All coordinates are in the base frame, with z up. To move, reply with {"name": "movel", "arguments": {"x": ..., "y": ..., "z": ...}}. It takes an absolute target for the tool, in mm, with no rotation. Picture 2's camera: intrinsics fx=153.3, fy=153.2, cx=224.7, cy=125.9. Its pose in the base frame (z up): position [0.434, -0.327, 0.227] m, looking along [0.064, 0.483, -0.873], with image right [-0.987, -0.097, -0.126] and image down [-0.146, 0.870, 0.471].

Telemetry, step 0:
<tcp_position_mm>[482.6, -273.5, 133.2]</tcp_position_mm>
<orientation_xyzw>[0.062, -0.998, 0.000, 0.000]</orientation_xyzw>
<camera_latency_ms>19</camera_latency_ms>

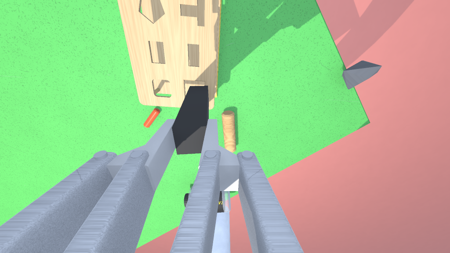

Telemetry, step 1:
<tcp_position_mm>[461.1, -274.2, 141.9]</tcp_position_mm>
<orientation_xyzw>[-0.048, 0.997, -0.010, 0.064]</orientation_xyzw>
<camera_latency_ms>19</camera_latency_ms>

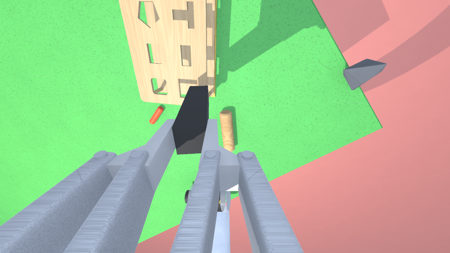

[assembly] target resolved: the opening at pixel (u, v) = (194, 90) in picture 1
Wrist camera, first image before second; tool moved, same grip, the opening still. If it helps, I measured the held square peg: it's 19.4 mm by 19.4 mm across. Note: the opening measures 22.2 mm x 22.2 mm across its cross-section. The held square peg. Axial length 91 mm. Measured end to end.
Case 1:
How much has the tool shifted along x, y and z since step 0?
[-21.5, -0.7, 8.7]

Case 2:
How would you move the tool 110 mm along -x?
{"name": "movel", "arguments": {"x": 351.1, "y": -274.2, "z": 141.9}}
